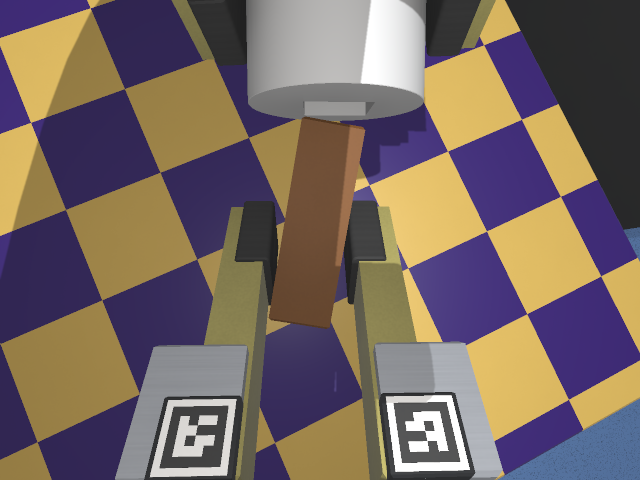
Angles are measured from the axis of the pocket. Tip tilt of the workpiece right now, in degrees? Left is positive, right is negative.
-10°

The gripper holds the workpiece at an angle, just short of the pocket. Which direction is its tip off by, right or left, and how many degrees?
Right, 10 degrees

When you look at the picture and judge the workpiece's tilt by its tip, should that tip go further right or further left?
The tip should go further left.

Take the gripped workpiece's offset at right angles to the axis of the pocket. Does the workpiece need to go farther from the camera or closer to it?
Farther from the camera, by 3.4 mm.

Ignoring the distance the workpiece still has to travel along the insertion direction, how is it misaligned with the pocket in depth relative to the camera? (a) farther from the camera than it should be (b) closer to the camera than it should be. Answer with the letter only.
b

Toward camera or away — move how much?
3.4 mm away from the camera.

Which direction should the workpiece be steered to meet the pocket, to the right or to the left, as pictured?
It should be steered to the right.
